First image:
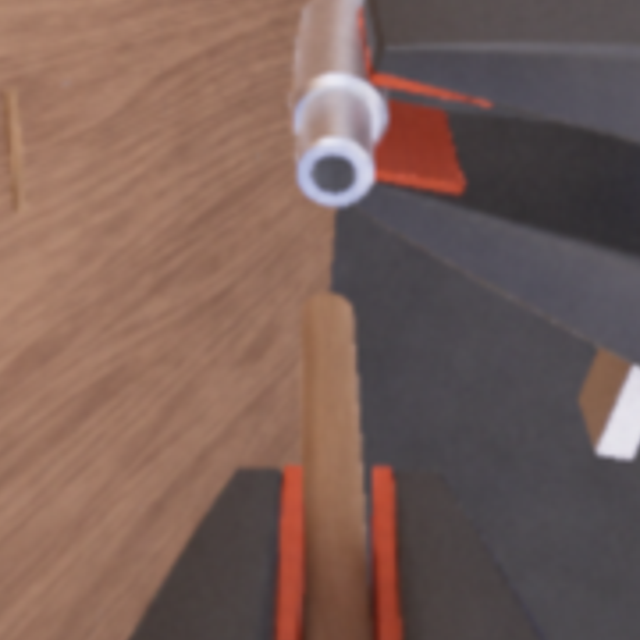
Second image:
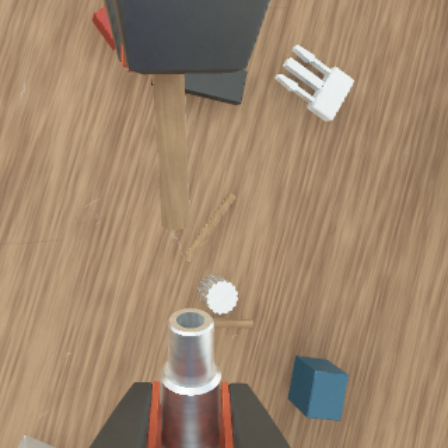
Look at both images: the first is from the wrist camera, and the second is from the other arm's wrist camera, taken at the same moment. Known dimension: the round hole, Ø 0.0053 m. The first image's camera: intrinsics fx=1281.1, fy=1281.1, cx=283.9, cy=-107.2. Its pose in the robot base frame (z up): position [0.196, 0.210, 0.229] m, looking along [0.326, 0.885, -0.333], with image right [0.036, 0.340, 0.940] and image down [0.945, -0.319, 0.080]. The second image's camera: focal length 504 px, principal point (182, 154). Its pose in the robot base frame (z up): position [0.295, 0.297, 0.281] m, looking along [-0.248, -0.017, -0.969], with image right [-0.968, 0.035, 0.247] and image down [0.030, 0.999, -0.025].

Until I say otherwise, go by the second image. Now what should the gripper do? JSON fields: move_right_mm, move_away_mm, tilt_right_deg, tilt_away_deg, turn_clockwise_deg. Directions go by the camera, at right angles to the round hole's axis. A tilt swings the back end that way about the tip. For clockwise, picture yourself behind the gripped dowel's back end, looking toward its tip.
{"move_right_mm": 2.6, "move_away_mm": 0.6, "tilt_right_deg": 2, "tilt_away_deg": 4, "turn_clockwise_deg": 0}
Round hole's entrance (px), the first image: (333, 174)
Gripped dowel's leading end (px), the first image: (326, 313)
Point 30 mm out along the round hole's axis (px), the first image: (322, 369)
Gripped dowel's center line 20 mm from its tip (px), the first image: (332, 488)
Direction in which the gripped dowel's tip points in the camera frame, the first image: [0.01, -0.41, 0.91]
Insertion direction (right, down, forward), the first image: [0.07, -0.36, 0.93]
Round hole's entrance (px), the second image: (190, 320)
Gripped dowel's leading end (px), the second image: (175, 223)
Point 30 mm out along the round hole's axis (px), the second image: (190, 164)
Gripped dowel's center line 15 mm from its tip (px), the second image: (171, 141)
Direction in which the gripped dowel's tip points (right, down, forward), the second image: [0.04, 0.94, 0.33]
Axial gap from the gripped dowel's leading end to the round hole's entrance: 19.5 mm
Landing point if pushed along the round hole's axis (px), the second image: (176, 321)
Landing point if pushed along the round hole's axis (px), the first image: (333, 195)
